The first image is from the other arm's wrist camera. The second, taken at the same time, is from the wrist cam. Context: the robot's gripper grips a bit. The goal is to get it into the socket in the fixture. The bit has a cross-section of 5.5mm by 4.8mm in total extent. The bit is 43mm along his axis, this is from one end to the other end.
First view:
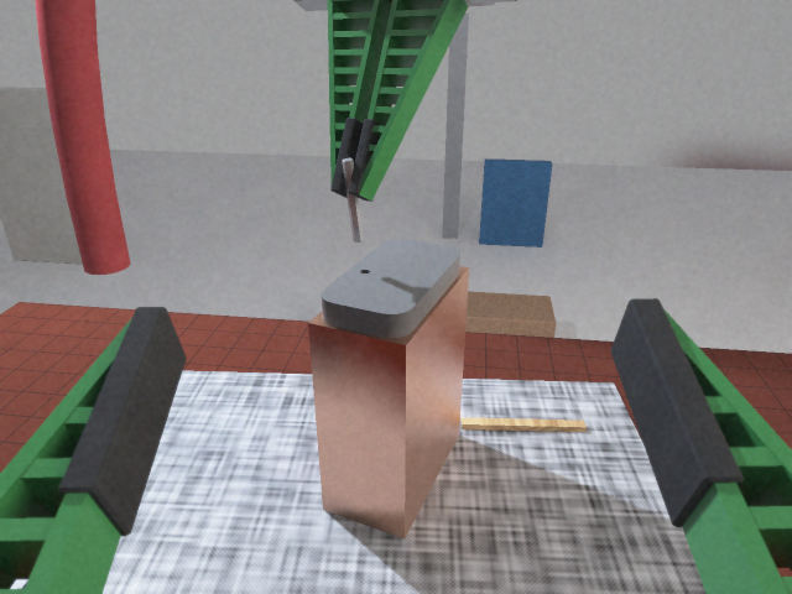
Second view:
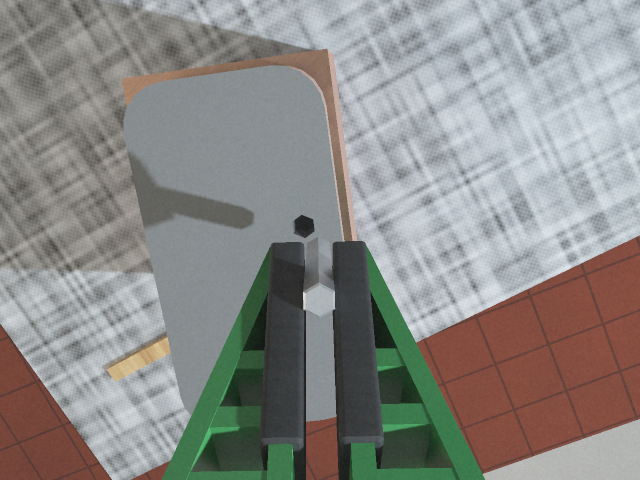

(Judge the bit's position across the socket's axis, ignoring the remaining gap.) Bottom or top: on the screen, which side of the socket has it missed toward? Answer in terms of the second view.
bottom
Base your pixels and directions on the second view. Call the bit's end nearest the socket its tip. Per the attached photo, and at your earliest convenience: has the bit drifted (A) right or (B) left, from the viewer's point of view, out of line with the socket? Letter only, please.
A
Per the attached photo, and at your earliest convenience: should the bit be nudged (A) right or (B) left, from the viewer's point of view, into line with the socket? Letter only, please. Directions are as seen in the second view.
B
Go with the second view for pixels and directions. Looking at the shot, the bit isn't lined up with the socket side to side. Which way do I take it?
Left
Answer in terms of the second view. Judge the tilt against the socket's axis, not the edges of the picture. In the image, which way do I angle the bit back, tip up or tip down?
Tip up
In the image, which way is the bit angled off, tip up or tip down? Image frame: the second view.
Tip down
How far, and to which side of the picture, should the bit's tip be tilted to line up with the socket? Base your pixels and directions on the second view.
2° to the right
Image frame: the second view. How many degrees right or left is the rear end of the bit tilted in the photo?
2° right.
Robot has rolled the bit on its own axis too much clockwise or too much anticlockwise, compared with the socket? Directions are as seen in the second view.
clockwise
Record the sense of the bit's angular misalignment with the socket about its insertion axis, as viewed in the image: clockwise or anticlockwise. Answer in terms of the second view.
clockwise
